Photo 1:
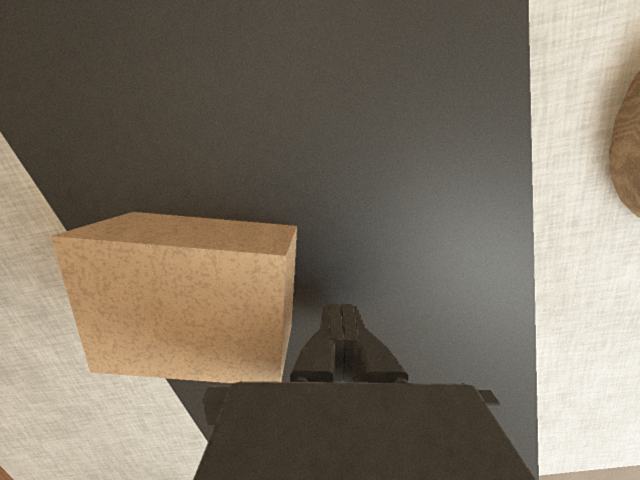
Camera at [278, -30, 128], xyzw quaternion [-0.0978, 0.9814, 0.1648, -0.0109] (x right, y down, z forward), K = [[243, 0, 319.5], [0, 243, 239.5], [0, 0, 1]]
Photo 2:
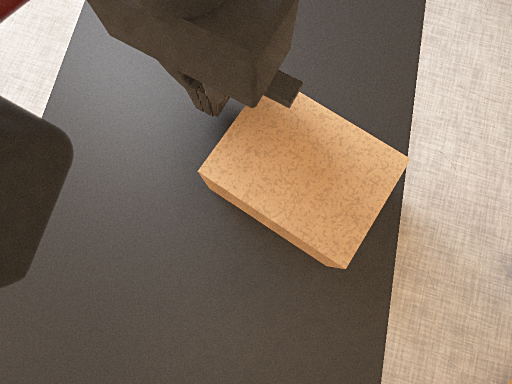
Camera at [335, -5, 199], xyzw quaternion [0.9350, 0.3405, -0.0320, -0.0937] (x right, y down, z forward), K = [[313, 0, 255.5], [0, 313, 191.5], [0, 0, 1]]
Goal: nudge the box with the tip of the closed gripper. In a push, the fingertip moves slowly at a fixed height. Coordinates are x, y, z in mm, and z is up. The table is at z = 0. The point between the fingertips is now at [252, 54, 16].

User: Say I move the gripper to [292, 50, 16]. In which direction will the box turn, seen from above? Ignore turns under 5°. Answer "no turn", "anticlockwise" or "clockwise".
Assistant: no turn

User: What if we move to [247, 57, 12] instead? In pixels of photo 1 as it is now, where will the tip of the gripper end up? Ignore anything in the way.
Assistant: [346, 324]

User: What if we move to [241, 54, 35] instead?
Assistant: [365, 352]

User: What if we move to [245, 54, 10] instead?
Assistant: [350, 317]
